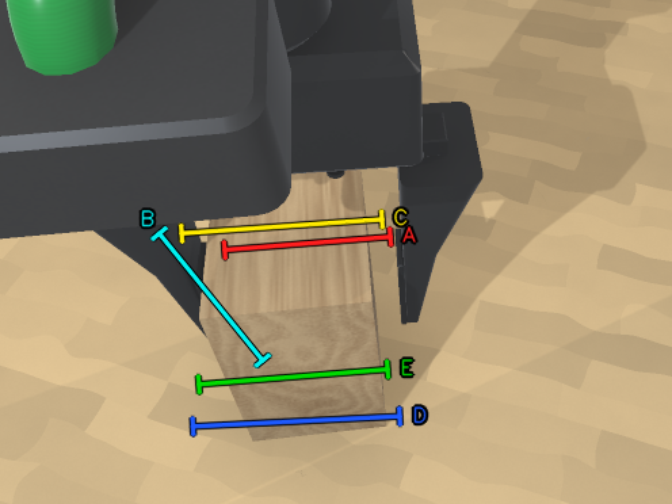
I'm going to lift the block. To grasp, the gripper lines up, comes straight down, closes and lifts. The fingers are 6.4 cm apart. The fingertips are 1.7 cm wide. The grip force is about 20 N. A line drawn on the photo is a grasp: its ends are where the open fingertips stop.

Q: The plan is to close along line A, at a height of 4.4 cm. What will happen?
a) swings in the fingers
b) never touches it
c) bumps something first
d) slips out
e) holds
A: e
